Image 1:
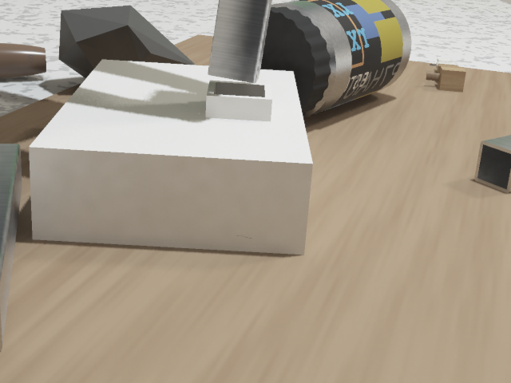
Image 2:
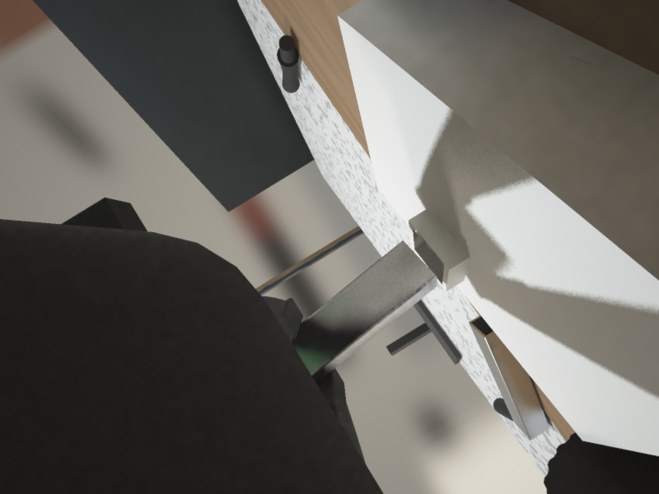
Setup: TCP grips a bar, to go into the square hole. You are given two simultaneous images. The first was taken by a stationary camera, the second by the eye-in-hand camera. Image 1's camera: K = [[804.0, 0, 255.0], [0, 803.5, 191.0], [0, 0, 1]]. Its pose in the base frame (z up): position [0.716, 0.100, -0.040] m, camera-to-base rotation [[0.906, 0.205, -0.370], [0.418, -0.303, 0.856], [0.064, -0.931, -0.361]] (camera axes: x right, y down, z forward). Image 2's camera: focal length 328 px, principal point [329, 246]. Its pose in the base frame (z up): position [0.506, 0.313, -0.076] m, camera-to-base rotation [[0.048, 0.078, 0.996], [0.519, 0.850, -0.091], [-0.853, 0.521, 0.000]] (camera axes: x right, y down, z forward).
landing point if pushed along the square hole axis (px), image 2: [430, 257]
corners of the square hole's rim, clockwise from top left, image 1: [215, 82], [264, 85], [265, 97], [213, 94]
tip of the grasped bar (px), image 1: [233, 76]
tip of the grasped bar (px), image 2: [420, 264]
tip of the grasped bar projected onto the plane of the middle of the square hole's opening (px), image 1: [233, 88]
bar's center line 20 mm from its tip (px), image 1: [244, 11]
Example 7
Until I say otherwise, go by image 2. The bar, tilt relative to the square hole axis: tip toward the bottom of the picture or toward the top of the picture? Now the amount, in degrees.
up, 7 degrees
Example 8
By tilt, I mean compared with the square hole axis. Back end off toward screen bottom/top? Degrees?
Toward screen bottom, 7°
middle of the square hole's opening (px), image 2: [427, 257]
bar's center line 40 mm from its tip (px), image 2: [321, 343]
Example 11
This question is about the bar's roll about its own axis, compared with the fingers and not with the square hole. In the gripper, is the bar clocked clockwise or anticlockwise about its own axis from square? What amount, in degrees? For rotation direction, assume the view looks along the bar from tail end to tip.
anticlockwise, 25 degrees
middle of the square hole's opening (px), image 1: [239, 89]
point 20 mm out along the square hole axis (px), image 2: [374, 289]
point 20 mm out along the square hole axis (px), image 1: [243, 25]
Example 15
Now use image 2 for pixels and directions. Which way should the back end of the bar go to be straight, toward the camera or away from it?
Toward the camera, by 4°.
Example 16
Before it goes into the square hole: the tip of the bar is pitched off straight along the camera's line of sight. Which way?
Toward the lens
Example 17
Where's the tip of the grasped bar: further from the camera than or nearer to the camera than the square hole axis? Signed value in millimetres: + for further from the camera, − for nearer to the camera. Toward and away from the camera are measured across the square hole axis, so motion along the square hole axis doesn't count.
-3
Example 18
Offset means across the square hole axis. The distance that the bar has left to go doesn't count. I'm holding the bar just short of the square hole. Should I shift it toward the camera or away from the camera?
I should shift it away from the camera.
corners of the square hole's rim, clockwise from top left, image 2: [412, 228], [444, 266], [442, 284], [414, 249]
